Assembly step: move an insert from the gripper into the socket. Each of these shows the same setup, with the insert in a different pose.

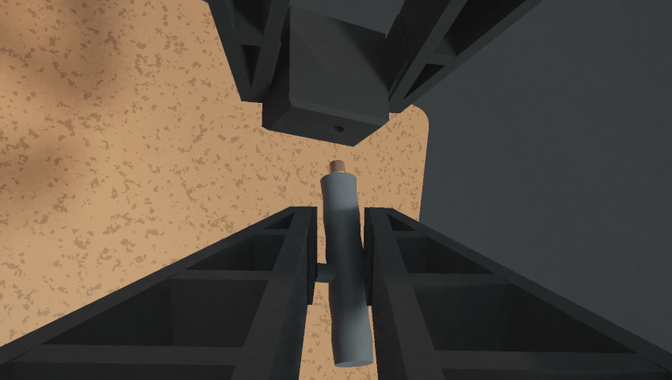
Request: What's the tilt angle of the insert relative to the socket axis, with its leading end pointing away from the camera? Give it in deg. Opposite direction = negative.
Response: +7
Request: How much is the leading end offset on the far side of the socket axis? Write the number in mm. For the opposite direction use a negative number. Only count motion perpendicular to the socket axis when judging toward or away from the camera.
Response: -3
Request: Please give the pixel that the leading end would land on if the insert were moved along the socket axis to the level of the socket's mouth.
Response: (336, 123)
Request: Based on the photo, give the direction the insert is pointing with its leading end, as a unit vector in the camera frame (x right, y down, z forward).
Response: [-0.08, -0.90, 0.43]
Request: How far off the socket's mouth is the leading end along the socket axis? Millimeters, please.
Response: 10 mm

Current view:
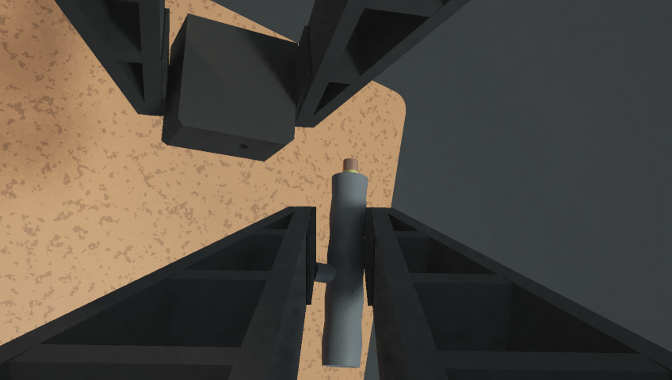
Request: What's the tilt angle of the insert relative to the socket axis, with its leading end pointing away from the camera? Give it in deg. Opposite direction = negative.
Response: +5
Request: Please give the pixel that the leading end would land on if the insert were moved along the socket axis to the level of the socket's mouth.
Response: (350, 148)
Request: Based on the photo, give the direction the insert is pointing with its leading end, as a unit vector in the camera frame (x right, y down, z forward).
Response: [0.05, -0.93, 0.35]
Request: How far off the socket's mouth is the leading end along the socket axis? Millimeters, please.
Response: 3 mm

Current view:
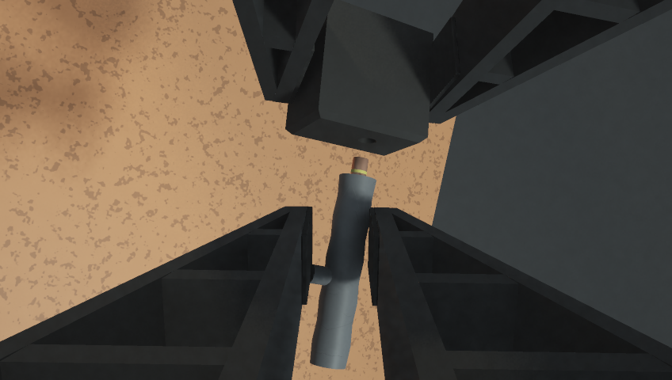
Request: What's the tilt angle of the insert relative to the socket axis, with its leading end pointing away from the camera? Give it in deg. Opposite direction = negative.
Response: -4
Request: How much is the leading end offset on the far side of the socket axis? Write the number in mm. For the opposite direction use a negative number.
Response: +4
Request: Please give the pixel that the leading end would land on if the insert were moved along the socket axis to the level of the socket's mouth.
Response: (362, 145)
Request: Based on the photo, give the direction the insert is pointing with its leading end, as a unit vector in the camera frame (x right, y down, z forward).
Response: [0.16, -0.98, 0.15]
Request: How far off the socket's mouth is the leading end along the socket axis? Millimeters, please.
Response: 3 mm

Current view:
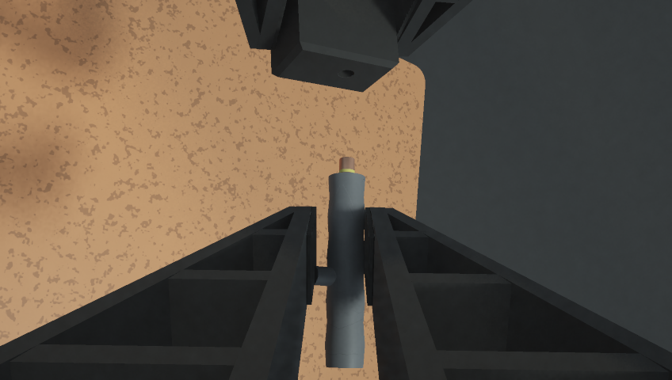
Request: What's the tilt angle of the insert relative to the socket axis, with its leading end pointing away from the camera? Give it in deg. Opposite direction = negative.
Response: 0
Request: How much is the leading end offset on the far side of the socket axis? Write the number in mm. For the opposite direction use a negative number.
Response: -3
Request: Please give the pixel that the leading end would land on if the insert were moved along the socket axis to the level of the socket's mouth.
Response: (341, 68)
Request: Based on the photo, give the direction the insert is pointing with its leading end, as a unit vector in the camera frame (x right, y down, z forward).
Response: [0.01, -0.96, 0.27]
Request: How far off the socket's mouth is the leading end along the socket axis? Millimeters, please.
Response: 23 mm

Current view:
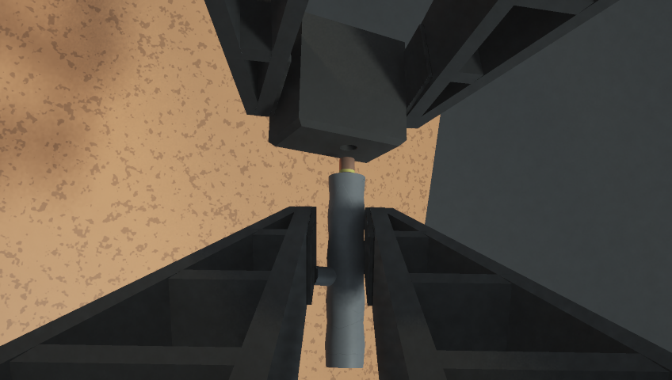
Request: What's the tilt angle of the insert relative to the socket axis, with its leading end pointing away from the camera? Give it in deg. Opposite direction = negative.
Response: 0
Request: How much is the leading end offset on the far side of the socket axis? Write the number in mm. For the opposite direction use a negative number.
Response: +2
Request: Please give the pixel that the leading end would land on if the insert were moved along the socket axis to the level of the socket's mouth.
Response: (347, 150)
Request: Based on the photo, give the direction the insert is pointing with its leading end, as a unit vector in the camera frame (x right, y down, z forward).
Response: [0.01, -0.96, 0.27]
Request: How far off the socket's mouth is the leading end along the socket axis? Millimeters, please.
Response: 2 mm

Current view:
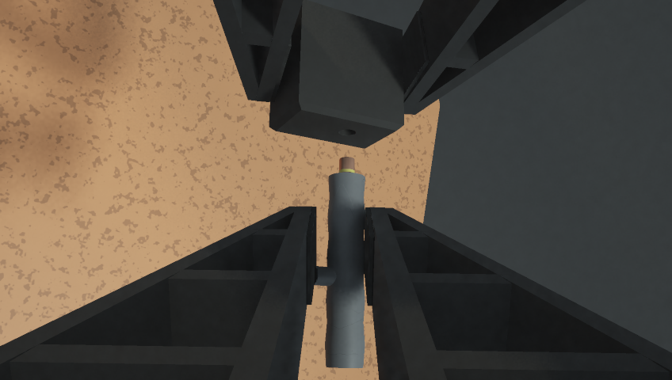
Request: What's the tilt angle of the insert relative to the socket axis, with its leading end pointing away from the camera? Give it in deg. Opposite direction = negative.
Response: 0
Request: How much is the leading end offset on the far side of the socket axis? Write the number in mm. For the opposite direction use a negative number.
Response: 0
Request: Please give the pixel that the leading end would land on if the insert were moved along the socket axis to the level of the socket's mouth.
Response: (347, 132)
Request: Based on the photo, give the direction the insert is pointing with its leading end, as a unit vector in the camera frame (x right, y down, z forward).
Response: [0.01, -0.96, 0.27]
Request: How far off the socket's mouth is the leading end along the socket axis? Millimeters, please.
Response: 7 mm

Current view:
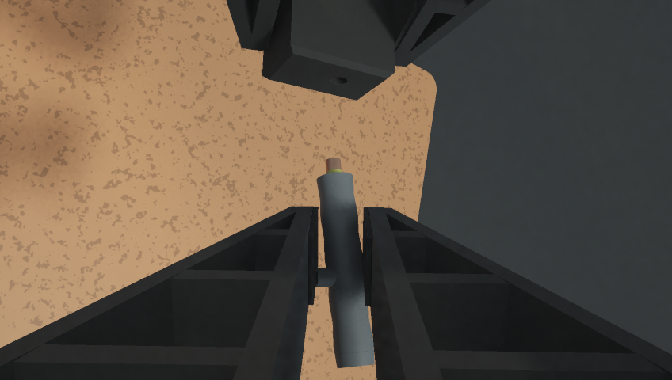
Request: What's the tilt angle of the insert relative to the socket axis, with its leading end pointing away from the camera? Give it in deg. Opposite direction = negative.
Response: +2
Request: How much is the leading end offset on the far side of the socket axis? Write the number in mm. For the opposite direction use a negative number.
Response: +2
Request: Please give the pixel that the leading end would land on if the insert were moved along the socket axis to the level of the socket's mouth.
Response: (334, 83)
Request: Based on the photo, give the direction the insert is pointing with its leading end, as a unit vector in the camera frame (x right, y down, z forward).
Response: [-0.11, -0.95, 0.31]
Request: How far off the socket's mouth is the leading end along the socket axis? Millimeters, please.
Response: 20 mm

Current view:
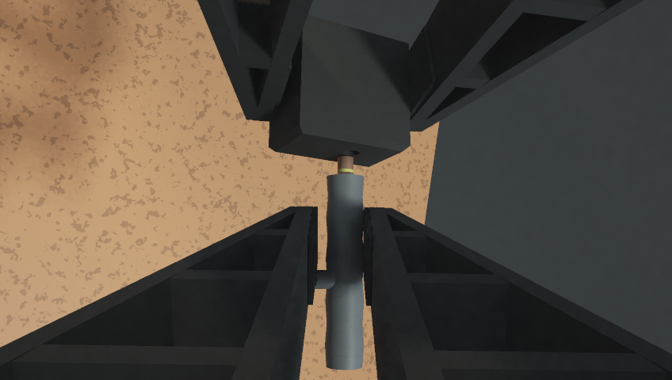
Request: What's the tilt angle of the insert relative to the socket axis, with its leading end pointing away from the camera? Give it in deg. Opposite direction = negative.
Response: -6
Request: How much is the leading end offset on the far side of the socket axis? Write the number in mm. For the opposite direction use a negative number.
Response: +2
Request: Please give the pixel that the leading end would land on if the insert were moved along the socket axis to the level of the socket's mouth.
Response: (345, 156)
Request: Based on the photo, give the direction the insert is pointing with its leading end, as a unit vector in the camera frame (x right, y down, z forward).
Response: [0.01, -0.99, 0.14]
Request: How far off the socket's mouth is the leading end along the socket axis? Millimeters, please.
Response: 0 mm
